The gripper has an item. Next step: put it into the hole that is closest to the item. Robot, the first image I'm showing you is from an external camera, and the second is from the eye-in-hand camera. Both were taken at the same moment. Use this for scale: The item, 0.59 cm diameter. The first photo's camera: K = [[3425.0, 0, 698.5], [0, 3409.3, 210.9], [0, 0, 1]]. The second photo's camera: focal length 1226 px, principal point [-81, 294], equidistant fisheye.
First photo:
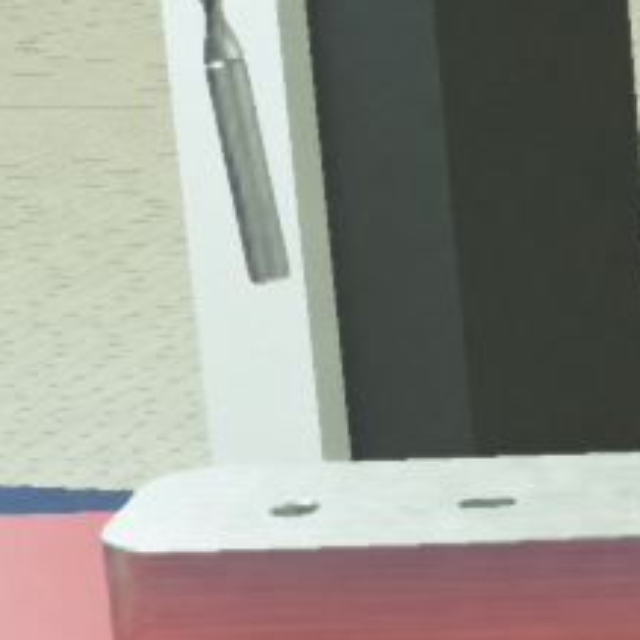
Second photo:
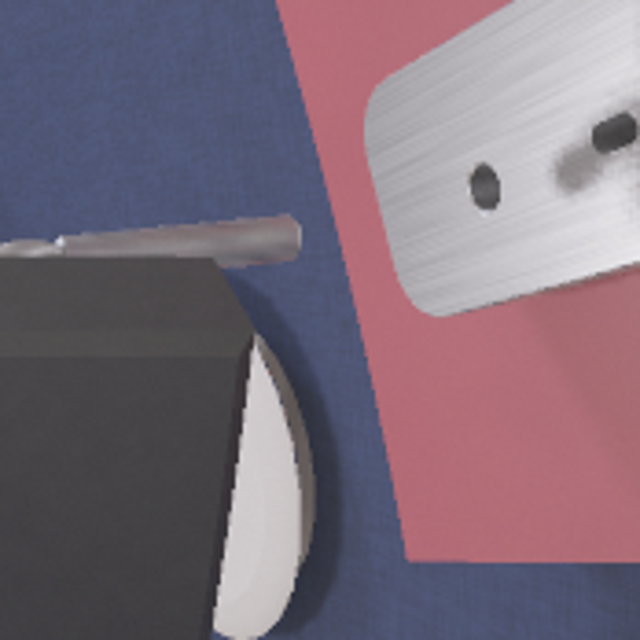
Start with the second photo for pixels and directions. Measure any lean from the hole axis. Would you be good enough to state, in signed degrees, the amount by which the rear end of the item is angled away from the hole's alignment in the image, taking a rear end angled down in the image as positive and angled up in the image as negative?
-4°
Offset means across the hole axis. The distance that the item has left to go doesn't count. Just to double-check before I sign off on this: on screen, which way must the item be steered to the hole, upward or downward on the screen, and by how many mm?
Upward, 2.4 mm
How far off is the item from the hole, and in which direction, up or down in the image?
2.4 mm down
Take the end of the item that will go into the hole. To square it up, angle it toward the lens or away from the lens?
Away from the lens
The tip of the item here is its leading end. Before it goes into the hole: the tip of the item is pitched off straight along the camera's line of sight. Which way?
Toward the lens
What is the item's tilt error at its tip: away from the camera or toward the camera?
The tip is off by 8° toward the camera.
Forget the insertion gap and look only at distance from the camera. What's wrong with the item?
Too close to the camera.
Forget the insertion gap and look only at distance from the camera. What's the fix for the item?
Move it away from the camera.
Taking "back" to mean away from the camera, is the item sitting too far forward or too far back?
too far forward
